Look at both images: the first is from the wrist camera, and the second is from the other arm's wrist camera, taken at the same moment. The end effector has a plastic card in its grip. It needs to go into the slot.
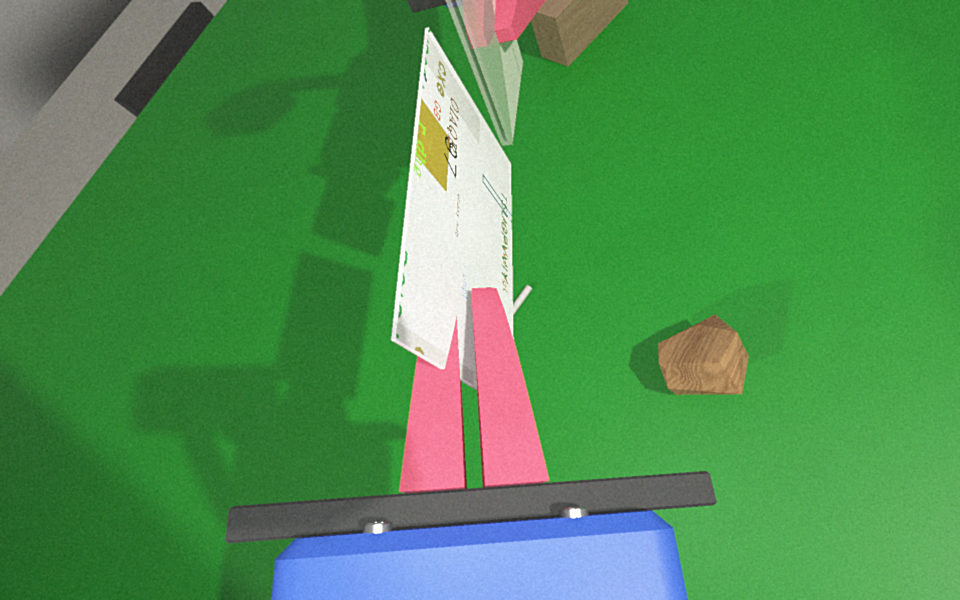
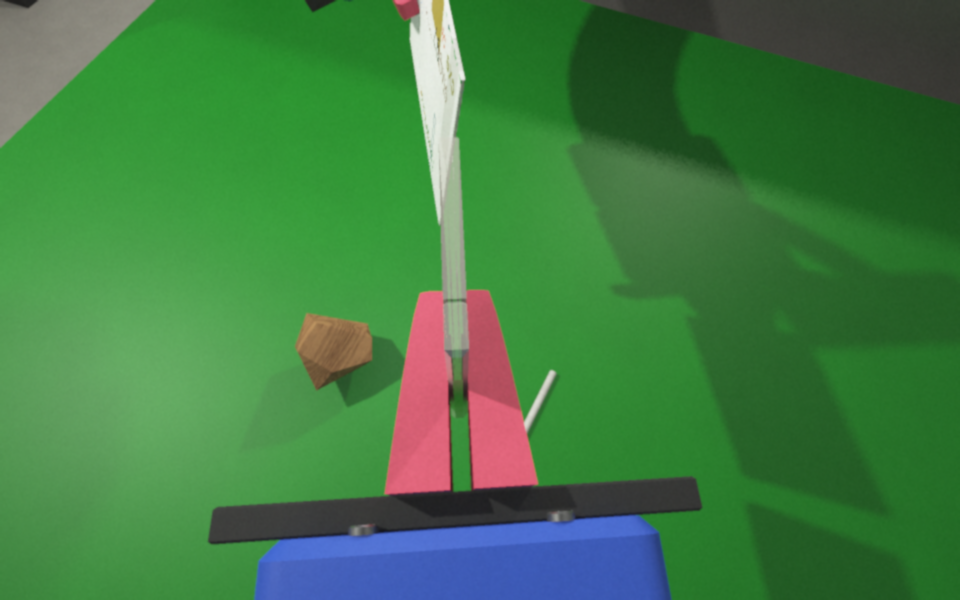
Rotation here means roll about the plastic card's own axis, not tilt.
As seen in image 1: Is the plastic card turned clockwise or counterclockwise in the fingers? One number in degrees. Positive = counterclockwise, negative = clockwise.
26

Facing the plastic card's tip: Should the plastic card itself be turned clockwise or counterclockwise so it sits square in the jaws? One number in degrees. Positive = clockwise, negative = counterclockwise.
-26

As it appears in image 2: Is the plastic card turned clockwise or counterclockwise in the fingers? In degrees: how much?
Clockwise, 26 degrees

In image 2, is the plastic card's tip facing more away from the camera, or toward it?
Toward

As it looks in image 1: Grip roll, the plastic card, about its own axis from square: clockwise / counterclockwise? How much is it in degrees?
Counterclockwise, 26 degrees
